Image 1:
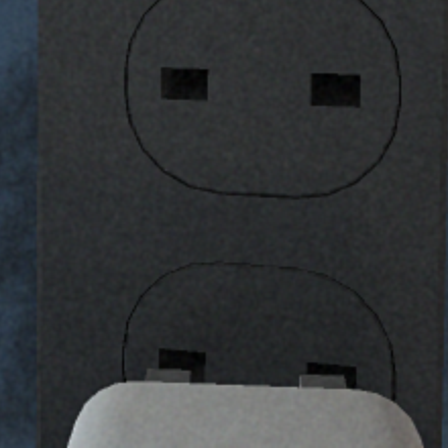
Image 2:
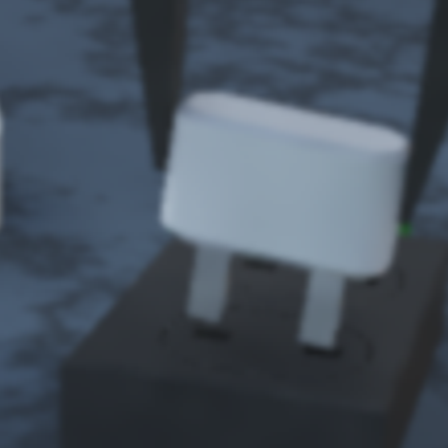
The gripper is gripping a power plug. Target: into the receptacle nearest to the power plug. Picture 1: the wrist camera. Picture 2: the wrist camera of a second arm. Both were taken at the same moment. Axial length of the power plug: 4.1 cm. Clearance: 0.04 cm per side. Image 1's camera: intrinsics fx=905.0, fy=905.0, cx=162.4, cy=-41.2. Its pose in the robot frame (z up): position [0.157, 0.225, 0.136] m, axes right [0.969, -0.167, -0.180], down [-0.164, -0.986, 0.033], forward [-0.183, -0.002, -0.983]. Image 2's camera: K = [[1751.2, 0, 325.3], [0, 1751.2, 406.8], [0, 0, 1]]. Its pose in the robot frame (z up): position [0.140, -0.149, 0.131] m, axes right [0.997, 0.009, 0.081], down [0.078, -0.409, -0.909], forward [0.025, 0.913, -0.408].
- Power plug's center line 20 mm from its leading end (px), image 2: (277, 232)
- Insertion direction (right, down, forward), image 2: [-0.08, 0.91, 0.41]
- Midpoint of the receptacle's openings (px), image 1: (255, 372)
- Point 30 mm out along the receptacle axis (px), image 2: (278, 192)
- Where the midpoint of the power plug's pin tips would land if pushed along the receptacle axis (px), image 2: (259, 342)
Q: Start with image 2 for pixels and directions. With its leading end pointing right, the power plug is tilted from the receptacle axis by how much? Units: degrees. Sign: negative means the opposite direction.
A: -5
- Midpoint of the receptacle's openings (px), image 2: (267, 342)
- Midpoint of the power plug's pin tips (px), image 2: (260, 330)
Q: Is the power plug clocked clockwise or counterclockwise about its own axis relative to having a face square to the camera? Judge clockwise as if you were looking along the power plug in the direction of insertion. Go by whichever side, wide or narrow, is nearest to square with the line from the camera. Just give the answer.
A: Clockwise
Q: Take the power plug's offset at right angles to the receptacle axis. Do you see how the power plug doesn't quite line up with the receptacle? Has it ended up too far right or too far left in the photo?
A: It's ended up too far left.
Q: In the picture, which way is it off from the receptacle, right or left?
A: left
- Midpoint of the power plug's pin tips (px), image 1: (244, 384)
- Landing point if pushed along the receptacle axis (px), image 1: (246, 375)
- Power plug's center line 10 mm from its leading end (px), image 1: (244, 421)
